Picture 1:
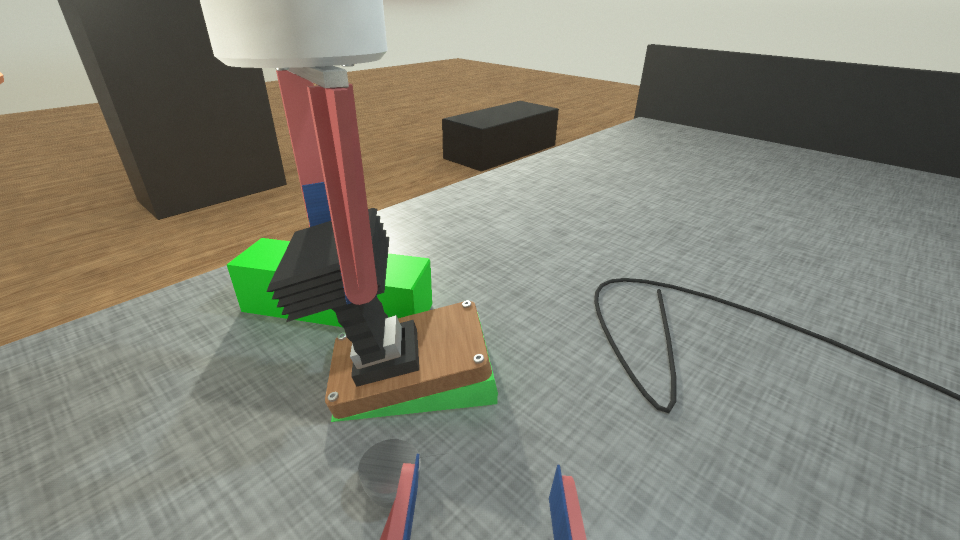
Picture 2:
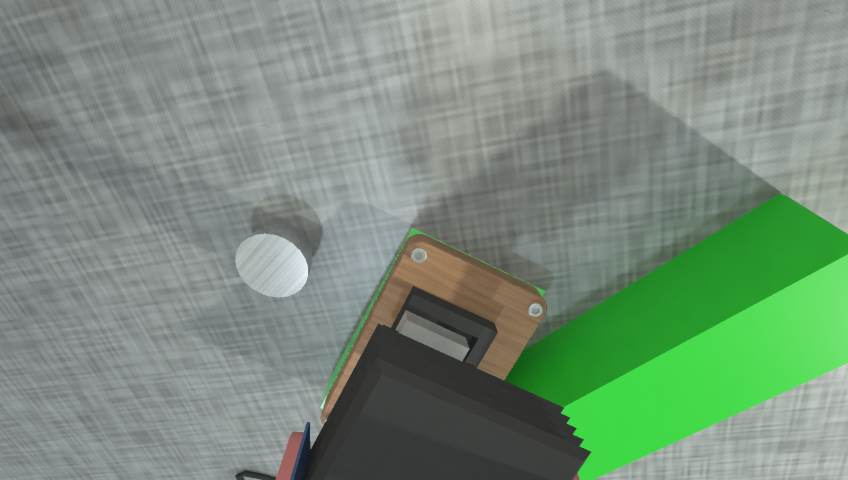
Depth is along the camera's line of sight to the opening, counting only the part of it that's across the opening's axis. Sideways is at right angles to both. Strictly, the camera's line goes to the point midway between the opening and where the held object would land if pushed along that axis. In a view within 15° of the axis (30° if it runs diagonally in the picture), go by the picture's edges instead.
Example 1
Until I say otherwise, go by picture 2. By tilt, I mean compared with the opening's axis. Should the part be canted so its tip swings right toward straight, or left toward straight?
Right
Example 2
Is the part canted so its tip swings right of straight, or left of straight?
Left
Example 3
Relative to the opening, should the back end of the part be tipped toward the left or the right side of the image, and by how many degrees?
Toward the left side, 3.0 degrees
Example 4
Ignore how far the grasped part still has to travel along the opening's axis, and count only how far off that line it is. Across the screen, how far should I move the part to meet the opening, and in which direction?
5.6 mm to the right
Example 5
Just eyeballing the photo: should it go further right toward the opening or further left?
It should go further right.
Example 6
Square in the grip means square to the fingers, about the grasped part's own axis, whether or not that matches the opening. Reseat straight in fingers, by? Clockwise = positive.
-22.2°
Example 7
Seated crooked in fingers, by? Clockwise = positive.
+22.2°
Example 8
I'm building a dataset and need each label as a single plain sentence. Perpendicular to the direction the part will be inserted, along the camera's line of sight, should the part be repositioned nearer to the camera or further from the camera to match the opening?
It should be repositioned further from the camera.
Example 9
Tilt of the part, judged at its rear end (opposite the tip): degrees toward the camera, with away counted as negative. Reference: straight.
2.5°
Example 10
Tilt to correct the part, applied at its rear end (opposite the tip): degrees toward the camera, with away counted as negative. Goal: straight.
-2.5°
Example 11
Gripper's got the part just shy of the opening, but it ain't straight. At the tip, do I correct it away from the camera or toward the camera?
Toward
